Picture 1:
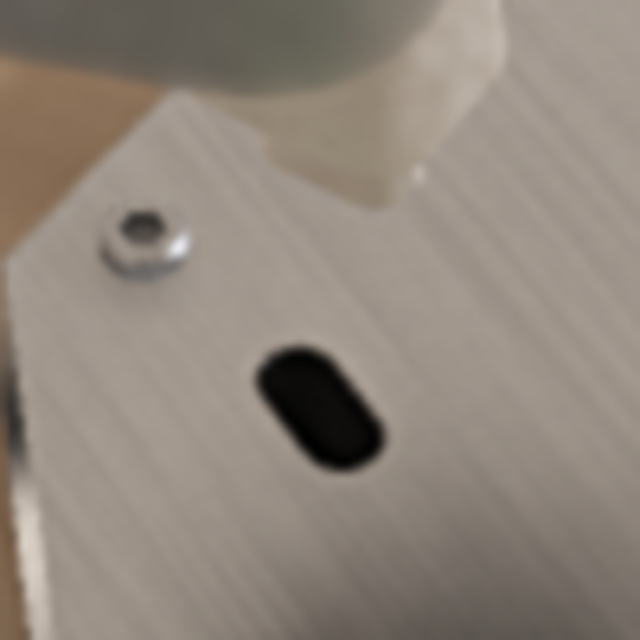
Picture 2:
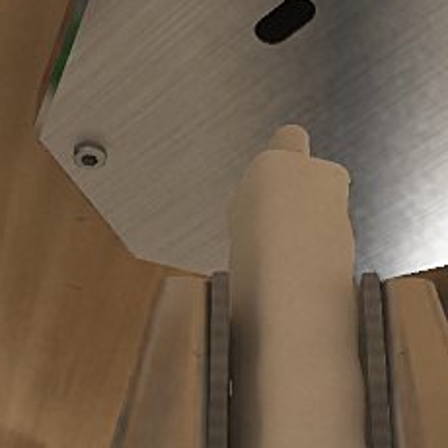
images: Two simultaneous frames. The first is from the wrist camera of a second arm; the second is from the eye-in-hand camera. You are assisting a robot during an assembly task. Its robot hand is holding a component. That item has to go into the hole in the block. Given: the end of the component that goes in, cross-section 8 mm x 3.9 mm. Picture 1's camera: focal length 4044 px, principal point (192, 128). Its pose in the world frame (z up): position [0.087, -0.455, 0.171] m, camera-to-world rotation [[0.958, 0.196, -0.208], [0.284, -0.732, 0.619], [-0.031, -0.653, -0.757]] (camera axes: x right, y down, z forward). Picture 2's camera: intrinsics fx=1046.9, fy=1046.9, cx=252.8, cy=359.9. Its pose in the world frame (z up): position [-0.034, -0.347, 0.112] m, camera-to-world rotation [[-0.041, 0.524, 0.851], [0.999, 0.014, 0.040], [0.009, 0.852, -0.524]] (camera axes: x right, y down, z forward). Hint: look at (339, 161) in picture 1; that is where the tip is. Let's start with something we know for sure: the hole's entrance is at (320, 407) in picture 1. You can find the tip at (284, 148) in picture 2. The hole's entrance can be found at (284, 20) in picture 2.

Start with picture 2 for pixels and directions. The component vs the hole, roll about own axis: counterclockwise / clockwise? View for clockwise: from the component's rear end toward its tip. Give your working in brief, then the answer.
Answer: Across its tip, its midline runs from (269, 144) to (299, 151)
Matched to the hole, that would run from (273, 139) to (295, 156)
So it's rolled about 26° counterclockwise
Answer: Counterclockwise
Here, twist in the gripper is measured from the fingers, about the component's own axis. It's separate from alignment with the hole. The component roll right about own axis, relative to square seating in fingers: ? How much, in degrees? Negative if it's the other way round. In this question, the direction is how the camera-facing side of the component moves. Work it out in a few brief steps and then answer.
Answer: Across its tip, its midline runs from (269, 144) to (299, 151)
Square in the fingers, that would run from (268, 148) to (300, 148)
So it's rolled about 19° right
Answer: 19
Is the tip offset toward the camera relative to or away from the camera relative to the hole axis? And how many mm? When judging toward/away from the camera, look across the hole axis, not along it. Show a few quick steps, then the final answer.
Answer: Picture 2: tip at (284, 148), hole at (284, 20)
Picture 1: tip at (339, 161), hole at (320, 407)
Let g be the gap along the axis, d the offset away from picture 2's camera, and s the offset to the right in picture 2
s ≈ -0.6 mm
In picture 2 it looks 13.8 mm out along the axis: 0.65 g + 0.76 d = 13.8
In picture 1 it looks 1.0 mm across the axis (right is positive): 0.98 d + 0.18 s = 1.0
Solving: g = 19.9 mm, d = 1.1 mm
Answer: Away, 1.1 mm
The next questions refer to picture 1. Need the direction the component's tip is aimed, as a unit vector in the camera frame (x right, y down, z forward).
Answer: [0.04, 0.66, 0.75]
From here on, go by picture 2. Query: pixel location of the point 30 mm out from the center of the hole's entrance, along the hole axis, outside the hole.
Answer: (291, 210)
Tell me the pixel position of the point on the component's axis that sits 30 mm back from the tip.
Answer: (293, 371)
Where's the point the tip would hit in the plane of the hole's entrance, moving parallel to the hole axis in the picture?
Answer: (280, 28)
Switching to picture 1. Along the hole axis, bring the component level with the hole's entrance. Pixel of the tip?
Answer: (340, 420)
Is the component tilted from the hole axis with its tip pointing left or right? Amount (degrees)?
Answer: Right, 1°
